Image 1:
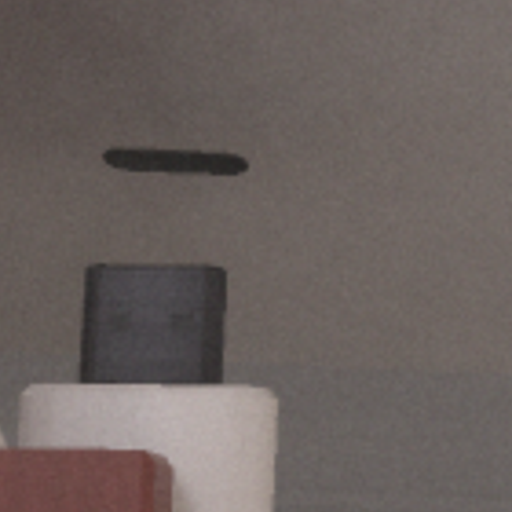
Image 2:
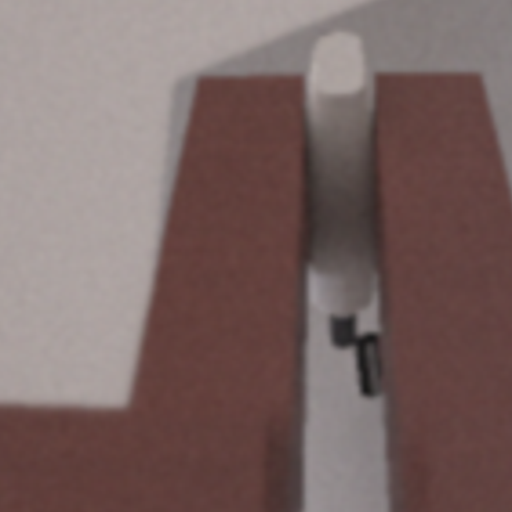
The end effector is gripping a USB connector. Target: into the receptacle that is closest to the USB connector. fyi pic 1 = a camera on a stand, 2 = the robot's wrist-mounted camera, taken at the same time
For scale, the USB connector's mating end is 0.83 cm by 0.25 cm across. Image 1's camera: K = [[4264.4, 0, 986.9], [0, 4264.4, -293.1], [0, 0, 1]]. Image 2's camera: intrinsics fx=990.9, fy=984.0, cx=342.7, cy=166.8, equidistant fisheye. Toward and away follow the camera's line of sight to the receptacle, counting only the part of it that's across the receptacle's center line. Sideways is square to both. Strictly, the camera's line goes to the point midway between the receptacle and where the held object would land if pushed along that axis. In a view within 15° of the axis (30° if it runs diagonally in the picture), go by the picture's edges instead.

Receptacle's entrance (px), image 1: (175, 161)
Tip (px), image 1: (156, 266)
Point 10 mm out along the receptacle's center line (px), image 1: (148, 313)
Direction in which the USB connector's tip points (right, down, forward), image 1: [0.01, -0.98, 0.22]
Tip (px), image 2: (343, 319)
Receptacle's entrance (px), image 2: (370, 363)
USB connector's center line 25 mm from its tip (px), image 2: (339, 85)
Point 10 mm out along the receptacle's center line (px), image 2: (330, 298)
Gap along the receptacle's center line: 6.9 mm
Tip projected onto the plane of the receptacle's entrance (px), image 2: (370, 363)
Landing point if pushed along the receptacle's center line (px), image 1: (175, 161)
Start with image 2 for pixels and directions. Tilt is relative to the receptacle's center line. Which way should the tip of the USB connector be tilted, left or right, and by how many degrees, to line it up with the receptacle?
Right, 22 degrees
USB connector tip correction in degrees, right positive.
22
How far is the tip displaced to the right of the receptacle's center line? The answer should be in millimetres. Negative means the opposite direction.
0.0
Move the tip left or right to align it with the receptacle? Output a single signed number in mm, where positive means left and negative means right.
0.0
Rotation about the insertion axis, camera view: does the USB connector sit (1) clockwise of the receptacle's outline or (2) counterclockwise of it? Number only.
1
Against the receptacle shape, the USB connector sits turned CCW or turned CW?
CW
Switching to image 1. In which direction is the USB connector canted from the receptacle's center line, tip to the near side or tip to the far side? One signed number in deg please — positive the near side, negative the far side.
21
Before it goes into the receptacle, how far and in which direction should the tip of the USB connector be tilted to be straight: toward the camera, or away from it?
21° away from the camera
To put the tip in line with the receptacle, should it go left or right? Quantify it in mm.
0.0 mm
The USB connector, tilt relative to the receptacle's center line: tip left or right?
Left
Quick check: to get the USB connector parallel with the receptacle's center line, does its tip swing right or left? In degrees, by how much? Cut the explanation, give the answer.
Right, 7°
